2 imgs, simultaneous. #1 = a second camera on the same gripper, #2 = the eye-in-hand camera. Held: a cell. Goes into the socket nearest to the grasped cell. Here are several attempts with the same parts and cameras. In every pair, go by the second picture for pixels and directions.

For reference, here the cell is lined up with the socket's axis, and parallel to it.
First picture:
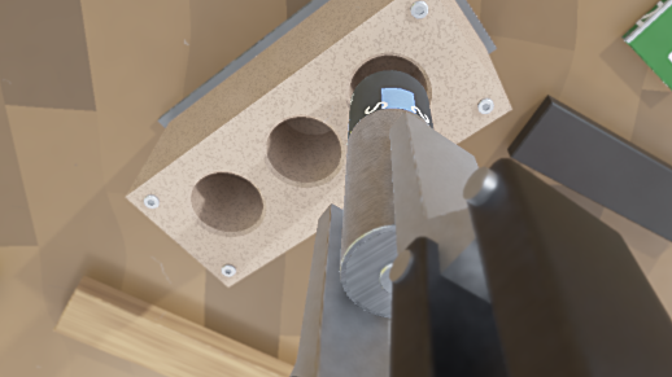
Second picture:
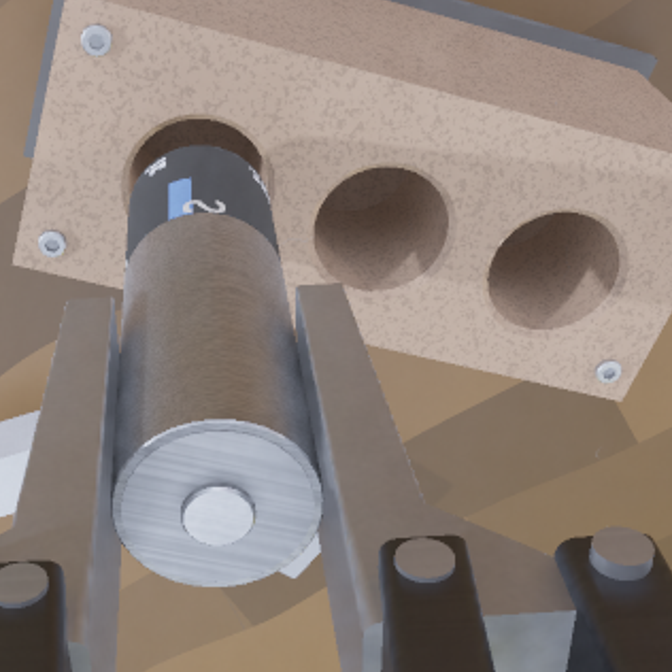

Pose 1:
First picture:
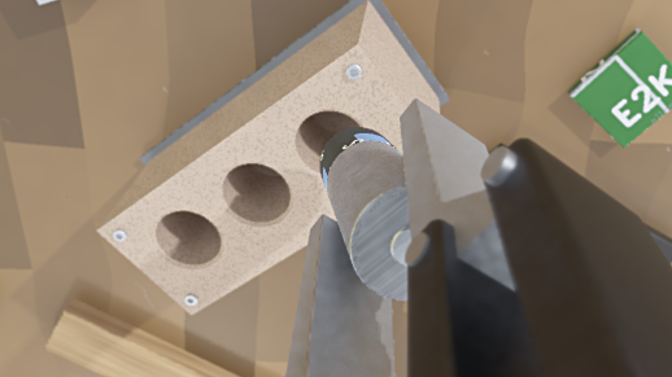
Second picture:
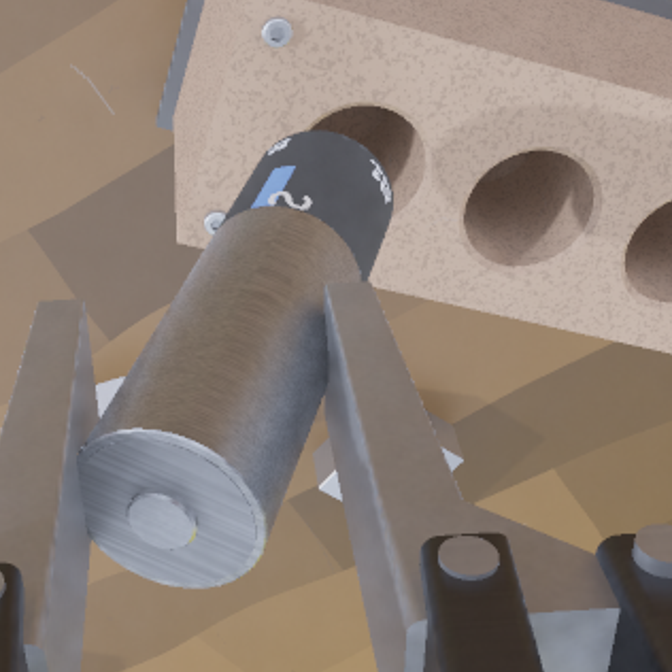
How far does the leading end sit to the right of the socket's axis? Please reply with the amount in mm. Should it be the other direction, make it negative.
-7

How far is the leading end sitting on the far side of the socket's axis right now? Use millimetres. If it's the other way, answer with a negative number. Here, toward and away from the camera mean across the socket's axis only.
-8

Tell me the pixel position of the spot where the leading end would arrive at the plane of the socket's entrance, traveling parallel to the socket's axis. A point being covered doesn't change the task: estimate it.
[308, 141]

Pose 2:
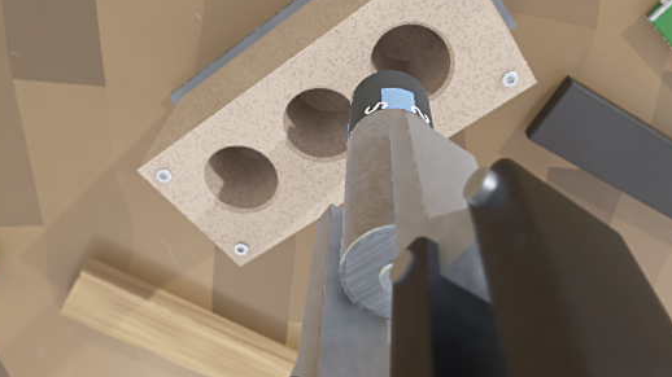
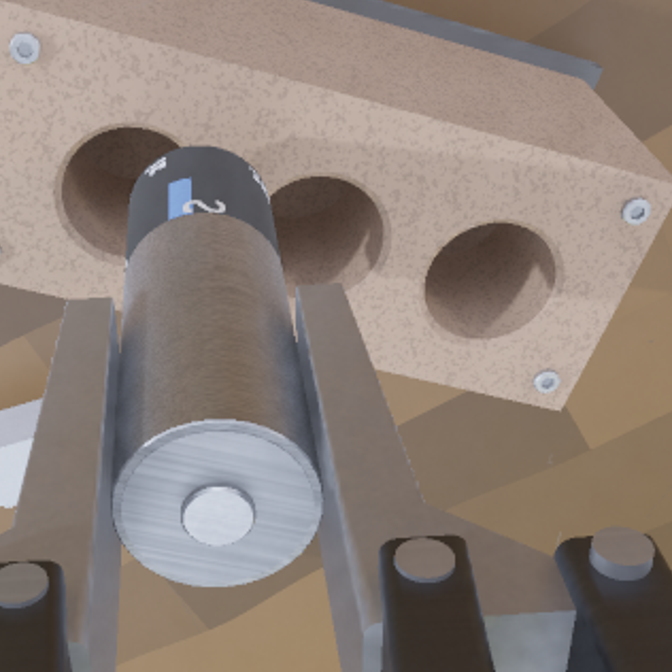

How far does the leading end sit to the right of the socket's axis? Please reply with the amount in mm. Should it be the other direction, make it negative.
10

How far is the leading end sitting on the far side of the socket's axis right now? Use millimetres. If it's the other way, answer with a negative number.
-1

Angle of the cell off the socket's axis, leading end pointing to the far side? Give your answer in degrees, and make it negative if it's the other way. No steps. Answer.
0

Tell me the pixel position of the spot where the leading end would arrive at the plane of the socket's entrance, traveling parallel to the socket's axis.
[198, 190]
